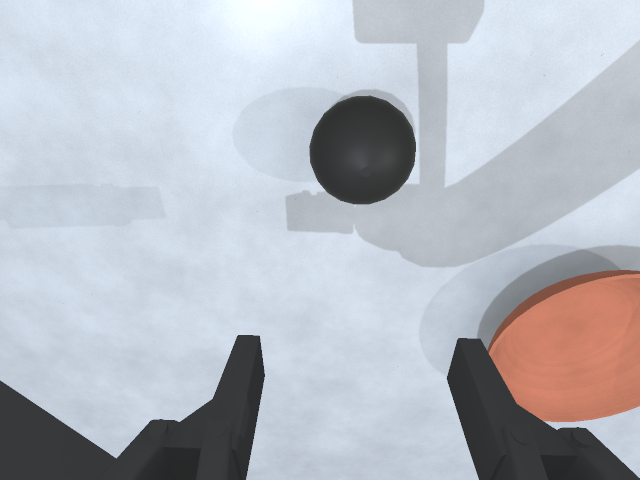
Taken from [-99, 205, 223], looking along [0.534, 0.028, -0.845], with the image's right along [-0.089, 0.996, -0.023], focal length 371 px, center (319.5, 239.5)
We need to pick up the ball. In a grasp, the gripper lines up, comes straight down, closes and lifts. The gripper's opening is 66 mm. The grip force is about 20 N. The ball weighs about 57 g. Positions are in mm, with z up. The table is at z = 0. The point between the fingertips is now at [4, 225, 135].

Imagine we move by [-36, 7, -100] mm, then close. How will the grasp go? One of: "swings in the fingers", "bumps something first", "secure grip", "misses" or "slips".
secure grip
